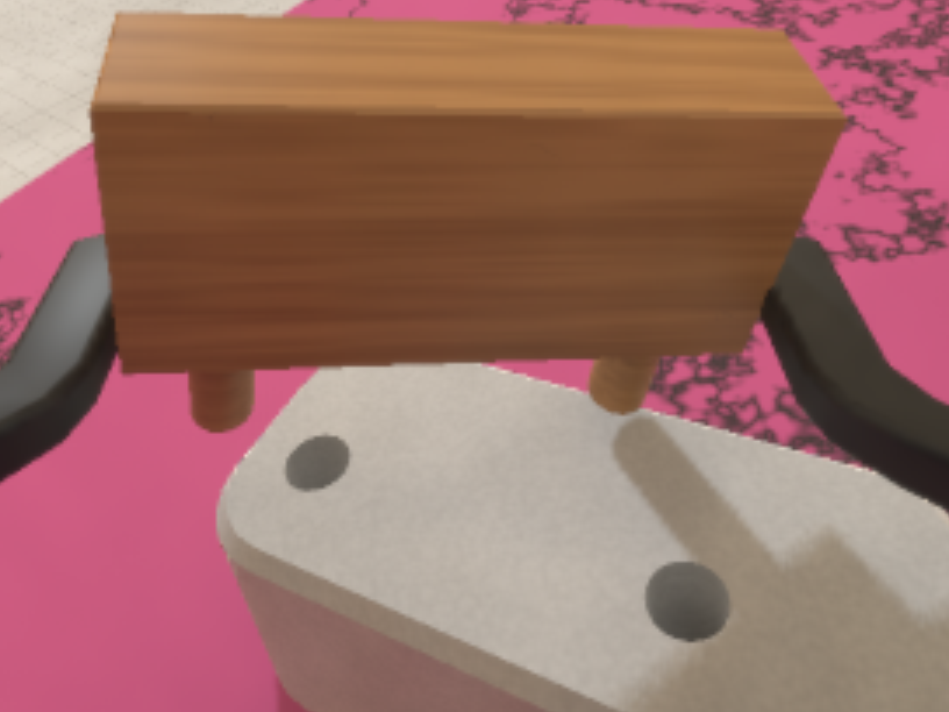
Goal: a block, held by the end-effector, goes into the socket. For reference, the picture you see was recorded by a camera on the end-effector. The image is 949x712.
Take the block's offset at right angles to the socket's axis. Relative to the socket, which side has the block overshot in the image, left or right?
Left

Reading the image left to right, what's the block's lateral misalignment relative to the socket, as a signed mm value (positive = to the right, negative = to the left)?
-2 mm

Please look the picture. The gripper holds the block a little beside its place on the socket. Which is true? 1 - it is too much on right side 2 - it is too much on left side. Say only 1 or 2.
2

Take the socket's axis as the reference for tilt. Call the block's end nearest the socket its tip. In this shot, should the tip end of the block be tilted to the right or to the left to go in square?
It should be tilted to the right.

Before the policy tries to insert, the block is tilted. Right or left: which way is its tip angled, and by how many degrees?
Left, 15 degrees

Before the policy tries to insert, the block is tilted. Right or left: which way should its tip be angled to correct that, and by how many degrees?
Right, 15 degrees

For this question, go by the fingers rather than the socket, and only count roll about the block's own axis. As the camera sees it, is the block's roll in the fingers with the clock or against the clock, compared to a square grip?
against the clock

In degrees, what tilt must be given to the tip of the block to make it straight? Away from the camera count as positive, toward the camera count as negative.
-12°

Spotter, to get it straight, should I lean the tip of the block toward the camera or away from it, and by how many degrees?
Toward the camera, 12°

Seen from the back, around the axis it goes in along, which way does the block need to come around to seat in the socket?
Clockwise

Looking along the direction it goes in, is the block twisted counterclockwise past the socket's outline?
Yes.

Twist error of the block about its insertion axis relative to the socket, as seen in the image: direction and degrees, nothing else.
counterclockwise 36°

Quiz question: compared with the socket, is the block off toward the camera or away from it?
Away from it

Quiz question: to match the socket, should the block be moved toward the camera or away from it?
Toward it
